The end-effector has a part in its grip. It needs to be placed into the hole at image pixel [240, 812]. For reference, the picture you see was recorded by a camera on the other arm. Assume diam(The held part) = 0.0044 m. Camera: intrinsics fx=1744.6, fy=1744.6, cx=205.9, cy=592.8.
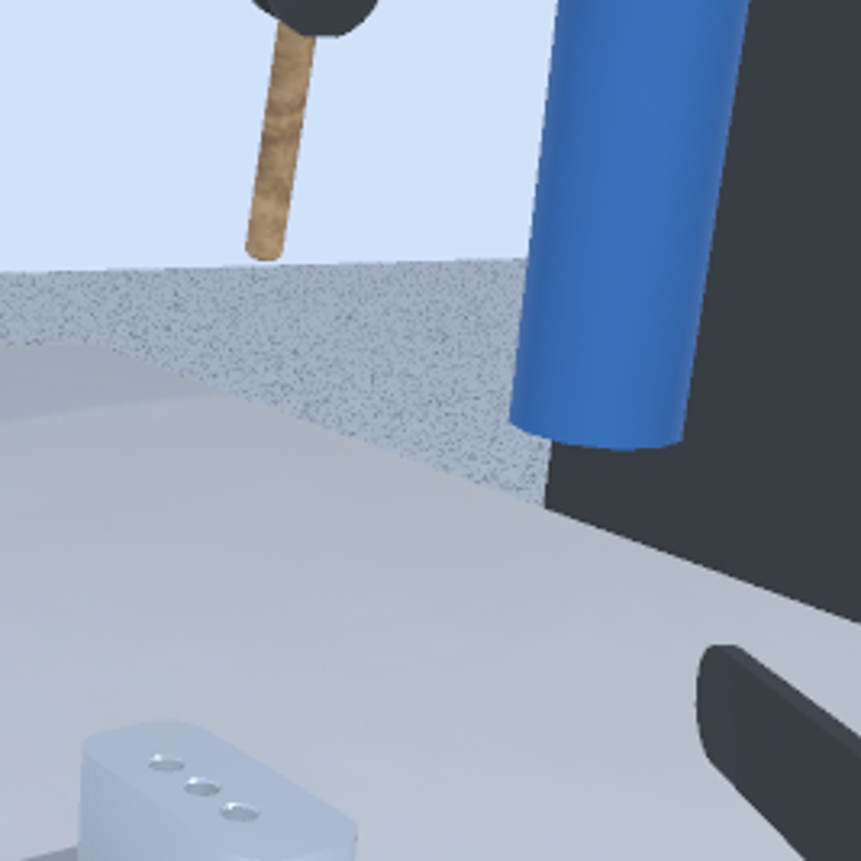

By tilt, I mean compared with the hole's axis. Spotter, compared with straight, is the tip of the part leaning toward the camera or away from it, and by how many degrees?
Away from the camera, 13°
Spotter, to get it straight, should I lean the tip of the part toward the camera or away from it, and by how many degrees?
Toward the camera, 13°
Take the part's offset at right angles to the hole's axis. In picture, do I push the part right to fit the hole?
Yes
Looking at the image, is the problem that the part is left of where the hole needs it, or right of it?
It's left of it.
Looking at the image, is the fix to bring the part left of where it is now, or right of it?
The fix is to bring it right.
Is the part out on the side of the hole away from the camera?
Yes
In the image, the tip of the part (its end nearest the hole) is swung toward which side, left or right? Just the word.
left
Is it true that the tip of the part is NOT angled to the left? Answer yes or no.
no
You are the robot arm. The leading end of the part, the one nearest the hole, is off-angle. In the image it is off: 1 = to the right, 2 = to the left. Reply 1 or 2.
2
